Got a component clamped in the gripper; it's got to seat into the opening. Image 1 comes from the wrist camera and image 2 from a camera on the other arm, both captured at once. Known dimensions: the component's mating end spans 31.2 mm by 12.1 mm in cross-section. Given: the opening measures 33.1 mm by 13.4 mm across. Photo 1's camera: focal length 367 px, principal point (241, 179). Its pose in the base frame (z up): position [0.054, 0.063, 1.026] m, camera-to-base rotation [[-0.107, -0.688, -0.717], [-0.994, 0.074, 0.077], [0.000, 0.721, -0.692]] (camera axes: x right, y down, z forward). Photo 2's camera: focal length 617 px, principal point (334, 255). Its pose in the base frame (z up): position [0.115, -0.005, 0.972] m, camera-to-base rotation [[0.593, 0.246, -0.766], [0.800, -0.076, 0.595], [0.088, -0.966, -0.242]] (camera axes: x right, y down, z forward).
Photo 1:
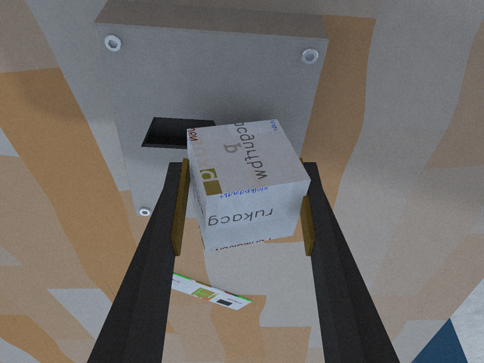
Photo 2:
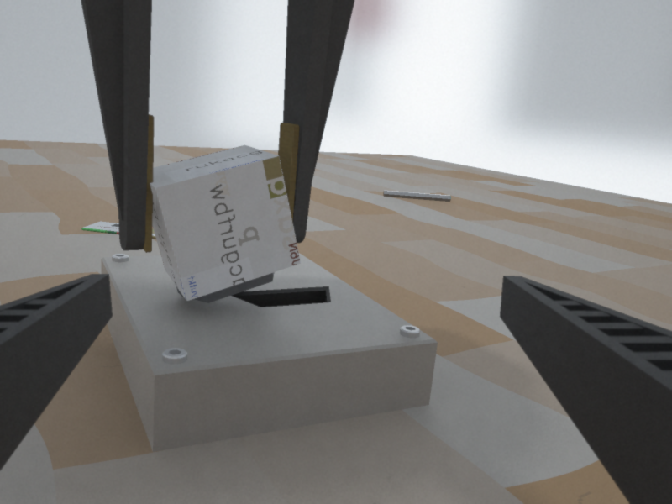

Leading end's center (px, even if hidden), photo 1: (226, 144)
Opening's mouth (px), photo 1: (184, 134)
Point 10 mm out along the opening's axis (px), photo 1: (181, 151)
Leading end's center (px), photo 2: (235, 286)
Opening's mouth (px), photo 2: (287, 296)
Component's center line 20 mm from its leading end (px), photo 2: (219, 222)
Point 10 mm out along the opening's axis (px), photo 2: (289, 265)
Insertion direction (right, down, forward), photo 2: [-0.09, 0.97, 0.24]
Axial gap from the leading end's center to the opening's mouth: 4.3 mm
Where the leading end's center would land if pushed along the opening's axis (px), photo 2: (234, 300)
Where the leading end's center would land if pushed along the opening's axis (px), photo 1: (226, 137)
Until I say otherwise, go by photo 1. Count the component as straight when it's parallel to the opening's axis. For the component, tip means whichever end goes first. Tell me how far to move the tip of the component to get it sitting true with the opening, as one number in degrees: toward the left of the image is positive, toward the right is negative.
-16°
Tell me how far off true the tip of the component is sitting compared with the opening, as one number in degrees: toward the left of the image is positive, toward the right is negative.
16°
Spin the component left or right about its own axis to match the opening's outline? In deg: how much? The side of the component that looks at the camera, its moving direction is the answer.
1° left
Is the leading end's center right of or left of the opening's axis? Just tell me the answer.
Right
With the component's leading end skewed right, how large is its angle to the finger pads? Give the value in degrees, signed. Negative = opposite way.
-16
